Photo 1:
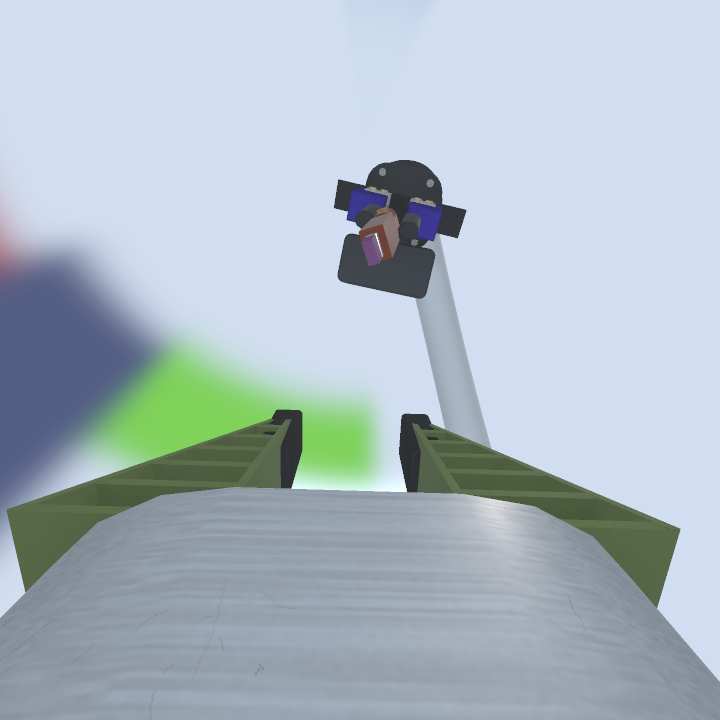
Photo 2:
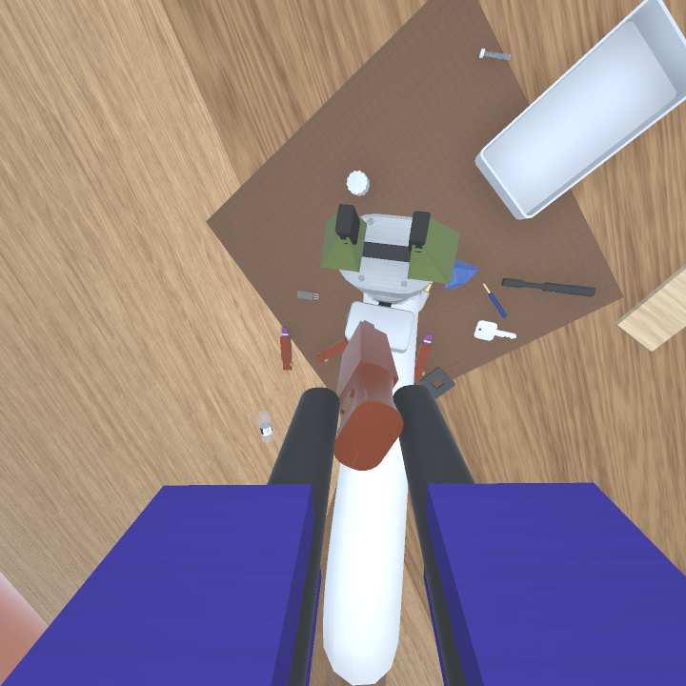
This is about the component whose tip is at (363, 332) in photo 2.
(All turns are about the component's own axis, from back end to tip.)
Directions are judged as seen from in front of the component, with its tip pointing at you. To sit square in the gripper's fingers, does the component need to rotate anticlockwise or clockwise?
Clockwise
